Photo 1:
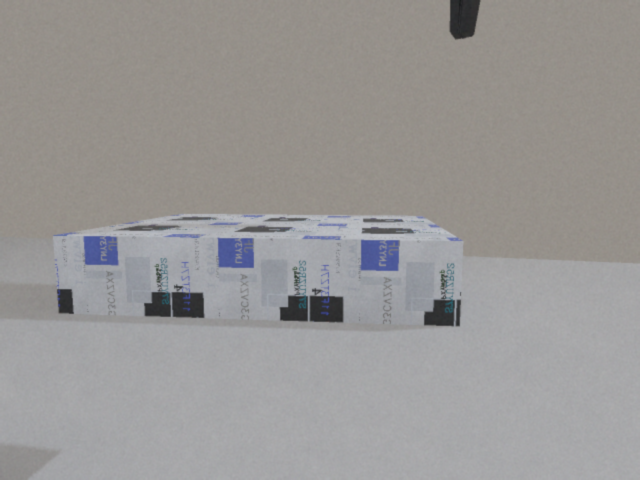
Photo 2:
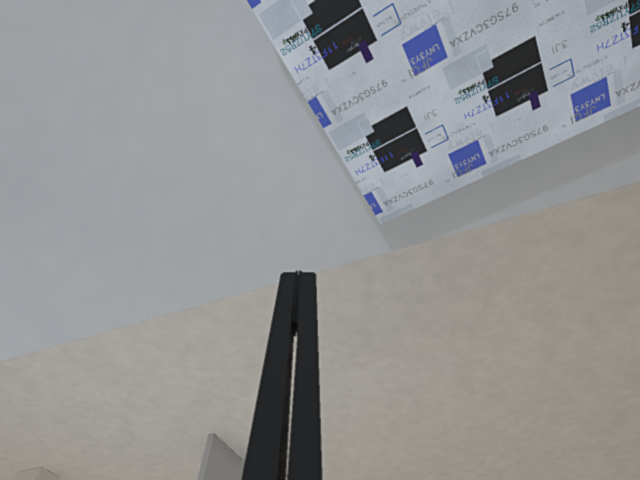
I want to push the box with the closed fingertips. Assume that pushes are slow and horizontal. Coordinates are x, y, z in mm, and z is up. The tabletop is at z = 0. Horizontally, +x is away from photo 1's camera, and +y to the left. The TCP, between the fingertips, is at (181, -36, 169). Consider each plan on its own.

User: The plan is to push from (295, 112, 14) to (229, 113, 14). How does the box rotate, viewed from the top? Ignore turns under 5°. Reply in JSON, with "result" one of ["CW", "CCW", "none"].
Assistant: {"result": "CCW"}

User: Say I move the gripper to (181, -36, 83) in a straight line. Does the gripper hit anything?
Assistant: No

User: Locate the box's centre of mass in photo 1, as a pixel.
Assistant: (280, 253)
